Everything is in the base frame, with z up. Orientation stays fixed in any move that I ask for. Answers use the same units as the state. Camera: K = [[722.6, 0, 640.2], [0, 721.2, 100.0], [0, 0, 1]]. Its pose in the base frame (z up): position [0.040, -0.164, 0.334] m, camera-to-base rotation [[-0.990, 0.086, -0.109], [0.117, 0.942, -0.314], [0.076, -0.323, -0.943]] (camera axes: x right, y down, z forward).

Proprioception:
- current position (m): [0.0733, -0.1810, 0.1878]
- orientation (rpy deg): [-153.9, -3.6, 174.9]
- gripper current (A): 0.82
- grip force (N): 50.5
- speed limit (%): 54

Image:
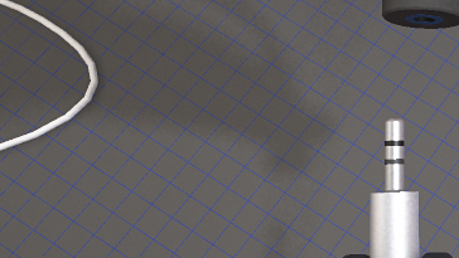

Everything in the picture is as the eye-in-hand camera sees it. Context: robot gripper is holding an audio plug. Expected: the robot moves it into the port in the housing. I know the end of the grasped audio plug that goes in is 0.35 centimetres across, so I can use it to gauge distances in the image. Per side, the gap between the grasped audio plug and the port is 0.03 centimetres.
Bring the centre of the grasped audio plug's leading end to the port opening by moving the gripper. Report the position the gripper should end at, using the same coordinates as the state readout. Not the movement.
[0.0665, -0.1997, 0.1920]
